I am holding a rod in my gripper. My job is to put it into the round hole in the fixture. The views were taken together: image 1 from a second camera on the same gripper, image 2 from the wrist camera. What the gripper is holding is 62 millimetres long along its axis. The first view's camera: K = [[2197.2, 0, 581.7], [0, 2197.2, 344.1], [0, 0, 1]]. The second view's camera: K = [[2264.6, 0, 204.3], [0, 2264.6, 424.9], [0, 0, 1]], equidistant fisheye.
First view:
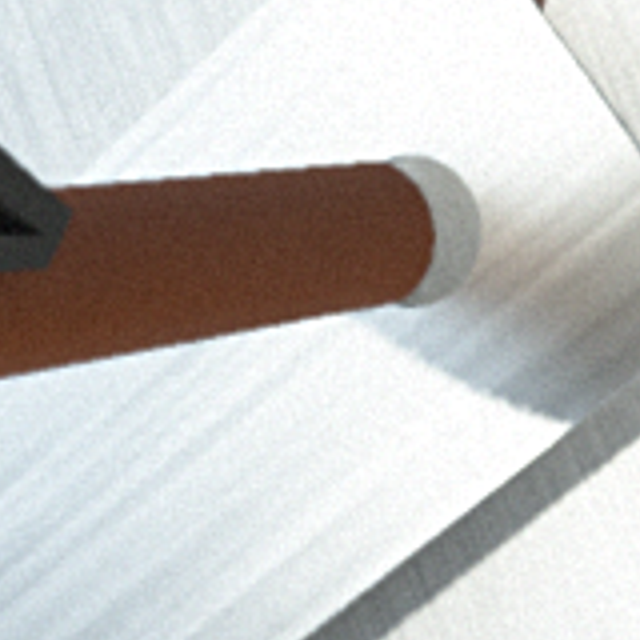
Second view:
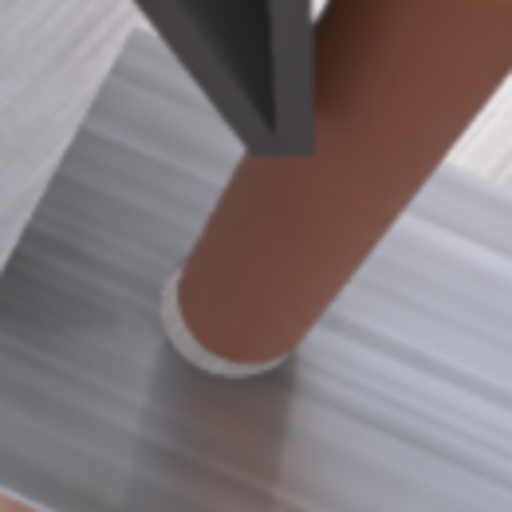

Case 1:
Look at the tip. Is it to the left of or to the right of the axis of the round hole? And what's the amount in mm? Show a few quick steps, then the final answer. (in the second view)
Tip at (245, 298), round hole at (234, 306)
Gap along the axis ≈ 3.4 mm
Pushed straight in, it lands at (242, 316)
Its miss has a component of 9.2 px right
Scale that way ≈ 14.12 px/mm
Offset = 9.2 / 14.12 = 0.7 mm
So: 0.7 mm right
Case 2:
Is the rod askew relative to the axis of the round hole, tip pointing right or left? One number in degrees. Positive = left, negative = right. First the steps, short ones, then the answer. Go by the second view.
Tip at (245, 298)
30 mm back along its center line: (344, 146)
If it were straight, that would be at (281, 103)
The difference has a component of 69.7 px right
At about 17.52 px/mm, that's 69.7 / 17.52 = 4.0 mm
Its rear end leans asin(4.0 / 30) = 8° that way, so its tip points left
So: 8
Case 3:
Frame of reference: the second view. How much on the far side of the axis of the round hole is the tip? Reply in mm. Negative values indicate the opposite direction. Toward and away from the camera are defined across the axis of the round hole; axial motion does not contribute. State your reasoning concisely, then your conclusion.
The second view: tip at (245, 298), round hole at (234, 306)
The first view: tip at (377, 233), round hole at (410, 230)
Let g be the gap along the axis, d the offset away from the second view's camera, and s the offset to the right in the second view
s ≈ 0.7 mm
In the second view it looks 0.7 mm out along the axis: 0.37 g + 0.93 d - 0.01 s = 0.7
In the first view it looks 2.2 mm out along the axis: 0.42 g - 0.71 d + 0.56 s = 2.2
Solving: g = 3.3 mm, d = -0.6 mm
So: -0.6
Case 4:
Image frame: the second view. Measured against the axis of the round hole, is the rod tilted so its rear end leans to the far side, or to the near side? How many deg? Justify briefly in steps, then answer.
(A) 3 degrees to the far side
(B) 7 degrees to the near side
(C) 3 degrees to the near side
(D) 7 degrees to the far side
Tip at (245, 298)
30 mm back along its center line: (344, 146)
If it were straight, that would be at (281, 103)
The difference has a component of 28.3 px to the near side
At about 15.58 px/mm, that's 28.3 / 15.58 = 1.8 mm
Its rear end leans asin(1.8 / 30) = 3° that way, so its tip points to the far side
So: C
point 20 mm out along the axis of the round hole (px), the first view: (268, 233)
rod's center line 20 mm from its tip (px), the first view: (189, 258)
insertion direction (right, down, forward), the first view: [0.35, -0.05, 0.93]
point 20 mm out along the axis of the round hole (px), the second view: (255, 189)
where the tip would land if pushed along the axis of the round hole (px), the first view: (398, 232)
